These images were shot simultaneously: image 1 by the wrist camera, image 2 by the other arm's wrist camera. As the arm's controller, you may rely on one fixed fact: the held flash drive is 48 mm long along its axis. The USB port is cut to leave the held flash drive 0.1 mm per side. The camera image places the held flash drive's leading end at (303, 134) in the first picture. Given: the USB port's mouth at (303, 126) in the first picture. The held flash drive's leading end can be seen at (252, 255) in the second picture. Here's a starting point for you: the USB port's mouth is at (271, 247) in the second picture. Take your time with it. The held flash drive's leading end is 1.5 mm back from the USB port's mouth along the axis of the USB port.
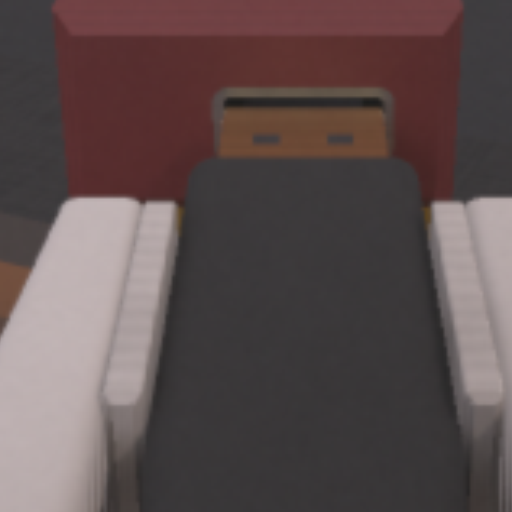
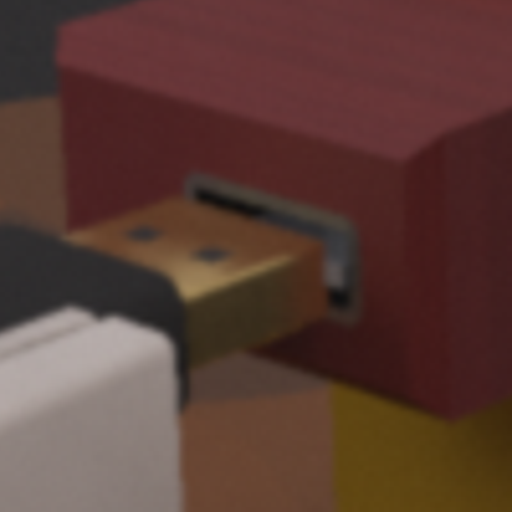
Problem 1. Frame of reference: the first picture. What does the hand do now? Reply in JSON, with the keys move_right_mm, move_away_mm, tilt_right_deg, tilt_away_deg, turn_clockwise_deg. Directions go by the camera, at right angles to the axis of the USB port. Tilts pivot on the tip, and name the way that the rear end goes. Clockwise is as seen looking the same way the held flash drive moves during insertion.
{"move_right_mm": 0.0, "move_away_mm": 0.0, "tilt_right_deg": 0, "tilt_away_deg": 0, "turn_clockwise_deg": 0}
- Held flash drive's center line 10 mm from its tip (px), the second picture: (121, 305)
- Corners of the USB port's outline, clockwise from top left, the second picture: (193, 184), (349, 231), (351, 312), (197, 263)
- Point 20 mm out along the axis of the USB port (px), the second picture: (3, 350)
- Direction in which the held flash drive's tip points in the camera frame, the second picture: [0.66, -0.28, 0.70]
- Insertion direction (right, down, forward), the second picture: [0.66, -0.27, 0.70]
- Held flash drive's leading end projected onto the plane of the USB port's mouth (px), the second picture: (271, 247)
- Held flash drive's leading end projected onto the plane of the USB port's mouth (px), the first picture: (303, 126)
